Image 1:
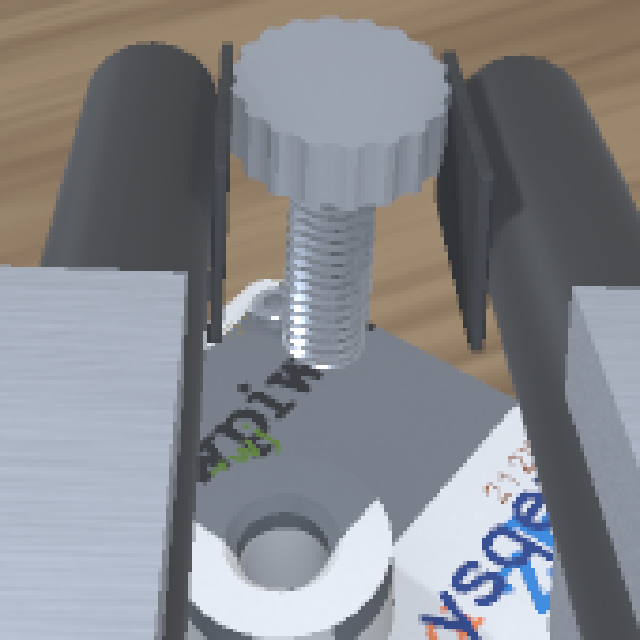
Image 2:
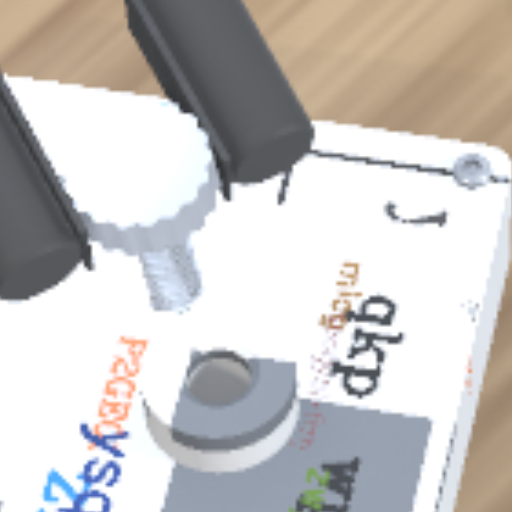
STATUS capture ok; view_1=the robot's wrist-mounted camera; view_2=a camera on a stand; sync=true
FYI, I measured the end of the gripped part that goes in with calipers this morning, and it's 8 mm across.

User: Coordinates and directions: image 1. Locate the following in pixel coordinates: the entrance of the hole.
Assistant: (282, 541)

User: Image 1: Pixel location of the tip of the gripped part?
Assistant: (323, 340)

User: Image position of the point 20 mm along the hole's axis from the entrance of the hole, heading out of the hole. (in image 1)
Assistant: (271, 388)

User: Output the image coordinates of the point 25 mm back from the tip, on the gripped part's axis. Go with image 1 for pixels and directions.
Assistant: (338, 121)

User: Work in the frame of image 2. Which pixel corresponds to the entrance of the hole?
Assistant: (217, 372)

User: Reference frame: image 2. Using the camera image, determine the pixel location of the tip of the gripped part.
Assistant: (174, 291)

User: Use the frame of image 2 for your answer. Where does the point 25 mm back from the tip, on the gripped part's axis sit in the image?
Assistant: (141, 183)

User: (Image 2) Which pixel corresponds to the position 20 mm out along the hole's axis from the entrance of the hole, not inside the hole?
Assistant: (207, 288)

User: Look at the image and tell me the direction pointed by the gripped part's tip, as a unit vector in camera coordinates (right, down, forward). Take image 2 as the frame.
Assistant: [0.12, 0.46, 0.88]

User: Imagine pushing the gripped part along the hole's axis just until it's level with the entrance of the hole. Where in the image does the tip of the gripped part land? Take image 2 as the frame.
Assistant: (188, 393)

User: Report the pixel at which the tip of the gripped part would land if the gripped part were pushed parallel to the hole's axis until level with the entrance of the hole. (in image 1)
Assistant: (333, 528)

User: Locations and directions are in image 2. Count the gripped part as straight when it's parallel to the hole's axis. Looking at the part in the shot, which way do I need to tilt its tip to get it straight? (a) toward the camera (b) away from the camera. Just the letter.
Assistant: a

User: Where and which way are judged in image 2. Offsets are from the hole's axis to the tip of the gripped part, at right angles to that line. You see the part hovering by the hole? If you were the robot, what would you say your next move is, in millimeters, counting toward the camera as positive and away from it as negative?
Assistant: -3.0 mm

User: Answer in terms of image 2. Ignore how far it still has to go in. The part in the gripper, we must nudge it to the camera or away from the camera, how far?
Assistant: Away from the camera, 3.0 mm.

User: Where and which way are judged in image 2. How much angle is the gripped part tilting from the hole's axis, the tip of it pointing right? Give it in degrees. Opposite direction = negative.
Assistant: 5.0

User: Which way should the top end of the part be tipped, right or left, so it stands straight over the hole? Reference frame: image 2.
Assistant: It should be tipped right.

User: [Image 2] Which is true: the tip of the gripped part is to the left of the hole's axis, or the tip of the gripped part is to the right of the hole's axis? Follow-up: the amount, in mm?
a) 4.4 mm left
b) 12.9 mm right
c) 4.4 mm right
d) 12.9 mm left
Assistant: a

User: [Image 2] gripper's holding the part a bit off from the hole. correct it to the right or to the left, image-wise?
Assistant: to the right

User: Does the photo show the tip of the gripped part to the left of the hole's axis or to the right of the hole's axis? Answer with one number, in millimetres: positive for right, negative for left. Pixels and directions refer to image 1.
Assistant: 5.2

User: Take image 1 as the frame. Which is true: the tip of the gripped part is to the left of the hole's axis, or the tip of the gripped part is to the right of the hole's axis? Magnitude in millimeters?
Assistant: Right, 5.2 mm
